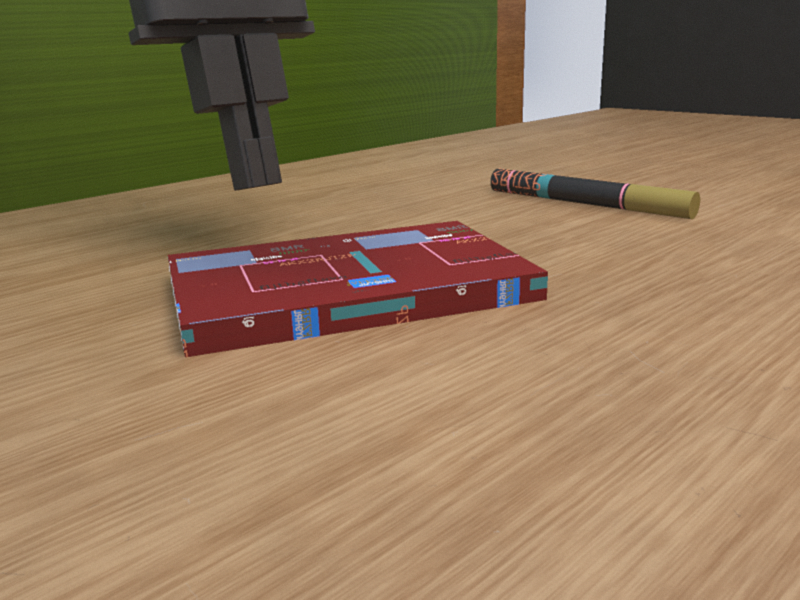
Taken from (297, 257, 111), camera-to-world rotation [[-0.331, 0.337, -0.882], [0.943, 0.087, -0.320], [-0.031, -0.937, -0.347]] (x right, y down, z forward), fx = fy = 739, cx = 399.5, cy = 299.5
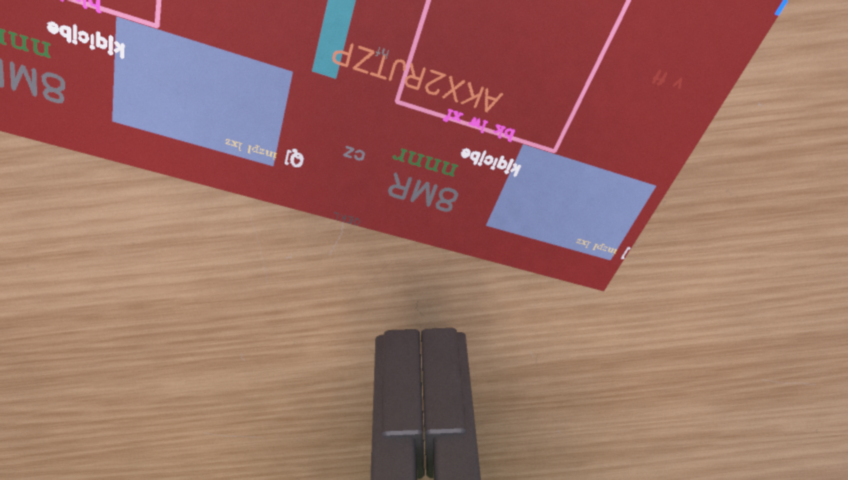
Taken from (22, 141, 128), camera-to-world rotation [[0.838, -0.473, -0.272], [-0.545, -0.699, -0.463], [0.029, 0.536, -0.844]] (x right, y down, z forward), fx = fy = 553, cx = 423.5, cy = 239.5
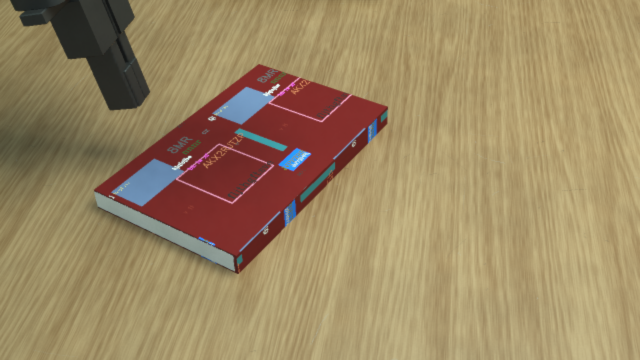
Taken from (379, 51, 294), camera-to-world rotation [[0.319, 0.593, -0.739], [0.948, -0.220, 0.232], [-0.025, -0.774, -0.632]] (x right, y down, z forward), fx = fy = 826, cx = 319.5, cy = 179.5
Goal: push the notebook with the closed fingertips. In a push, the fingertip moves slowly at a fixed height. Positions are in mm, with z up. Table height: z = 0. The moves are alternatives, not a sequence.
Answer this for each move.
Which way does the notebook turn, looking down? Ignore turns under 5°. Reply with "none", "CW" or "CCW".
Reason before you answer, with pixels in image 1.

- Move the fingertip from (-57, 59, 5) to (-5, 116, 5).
Center of mass: (346, 276)
Path: (281, 234) to (336, 270)
Looking along the push, its line passes 1 mm left of the center of mass.
That leaves almost no lever to turn it.
Answer: none

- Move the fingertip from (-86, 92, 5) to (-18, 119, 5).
Center of mass: (346, 276)
Path: (356, 225) to (353, 262)
Looking along the push, its line passes 3 mm left of the center of mass.
That leaves almost no lever to turn it.
Answer: none

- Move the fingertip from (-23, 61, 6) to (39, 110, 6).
Center of mass: (346, 276)
Path: (252, 249) to (280, 297)
Looking along the push, its line passes 33 mm right of the center of mass.
Pushing on the right turns it counterclockwise.
Answer: CCW

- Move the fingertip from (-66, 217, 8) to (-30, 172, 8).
Center of mass: (346, 276)
Path: (571, 242) to (464, 257)
Looking along the push, its line passes 1 mm right of the center of mass.
That leaves almost no lever to turn it.
Answer: none

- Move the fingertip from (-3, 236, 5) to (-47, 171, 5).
Center of mass: (346, 276)
Path: (598, 291) to (471, 252)
Looking along the push, its line passes 69 mm right of the center of mass.
Pushing on the right turns it counterclockwise.
Answer: CCW

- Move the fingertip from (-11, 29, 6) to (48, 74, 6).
Center of mass: (346, 276)
Path: (187, 251) to (194, 297)
Looking along the push, its line passes 67 mm right of the center of mass.
Pushing on the right turns it counterclockwise.
Answer: CCW
